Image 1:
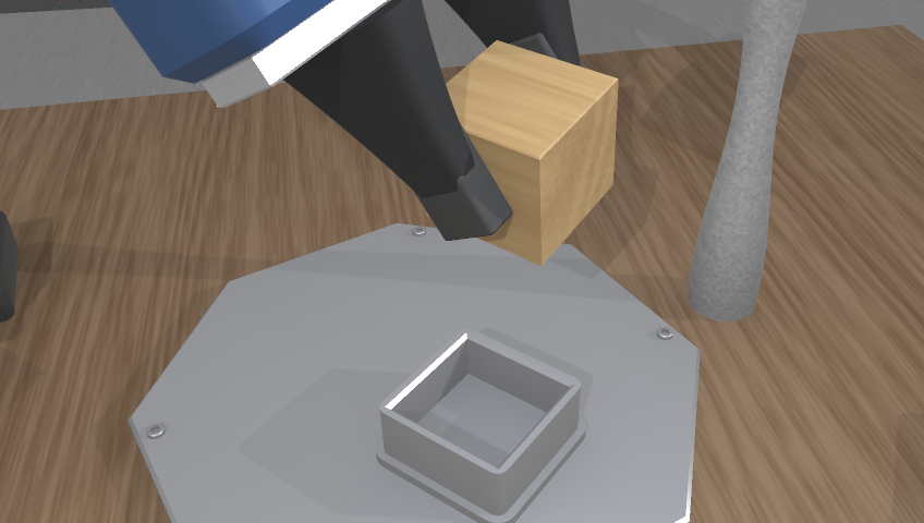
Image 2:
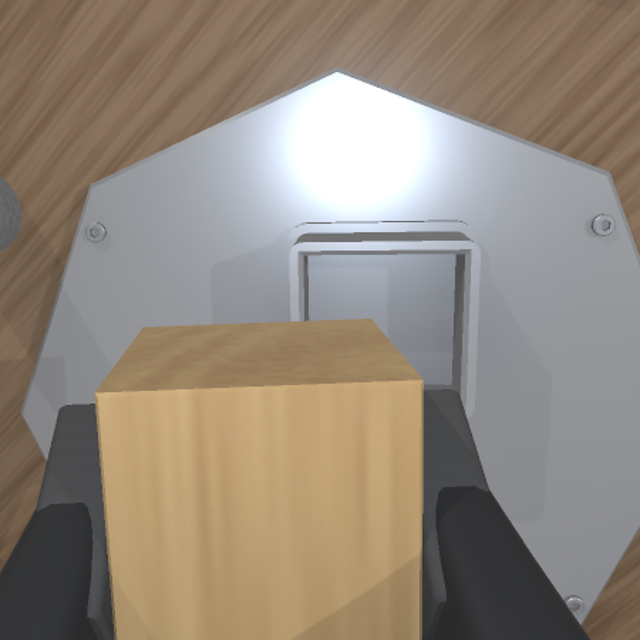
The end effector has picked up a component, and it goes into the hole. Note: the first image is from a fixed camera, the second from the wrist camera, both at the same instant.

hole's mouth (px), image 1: (481, 395)
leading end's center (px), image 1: (520, 201)
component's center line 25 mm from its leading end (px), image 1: (516, 108)
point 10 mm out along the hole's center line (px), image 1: (480, 364)
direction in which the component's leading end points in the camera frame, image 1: [0.08, 0.70, 0.71]
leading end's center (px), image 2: (261, 429)
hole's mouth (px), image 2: (382, 332)
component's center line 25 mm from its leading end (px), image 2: (264, 520)
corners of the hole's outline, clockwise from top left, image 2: (302, 256), (466, 254), (460, 407), (305, 404)
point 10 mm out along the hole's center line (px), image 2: (384, 347)
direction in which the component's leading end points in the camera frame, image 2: [-0.03, -0.17, 0.98]
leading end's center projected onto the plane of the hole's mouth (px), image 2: (291, 338)
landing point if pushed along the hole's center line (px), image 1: (518, 351)
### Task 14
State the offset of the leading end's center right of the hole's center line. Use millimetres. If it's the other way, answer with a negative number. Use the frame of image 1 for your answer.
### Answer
8.9
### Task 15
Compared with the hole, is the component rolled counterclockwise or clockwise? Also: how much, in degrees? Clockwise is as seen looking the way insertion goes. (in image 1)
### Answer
0°
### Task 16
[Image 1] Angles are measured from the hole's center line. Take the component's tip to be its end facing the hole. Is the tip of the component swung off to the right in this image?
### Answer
Yes.
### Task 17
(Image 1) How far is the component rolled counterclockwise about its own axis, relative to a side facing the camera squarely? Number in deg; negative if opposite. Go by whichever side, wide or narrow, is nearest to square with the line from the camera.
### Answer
-35
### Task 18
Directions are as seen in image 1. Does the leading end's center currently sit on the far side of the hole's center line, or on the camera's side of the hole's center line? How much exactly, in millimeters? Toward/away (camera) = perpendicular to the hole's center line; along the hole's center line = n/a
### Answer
far side, 15.3 mm
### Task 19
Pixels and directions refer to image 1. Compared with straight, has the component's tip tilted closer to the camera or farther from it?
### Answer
Farther from the camera.
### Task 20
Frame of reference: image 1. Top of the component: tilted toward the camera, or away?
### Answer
Toward
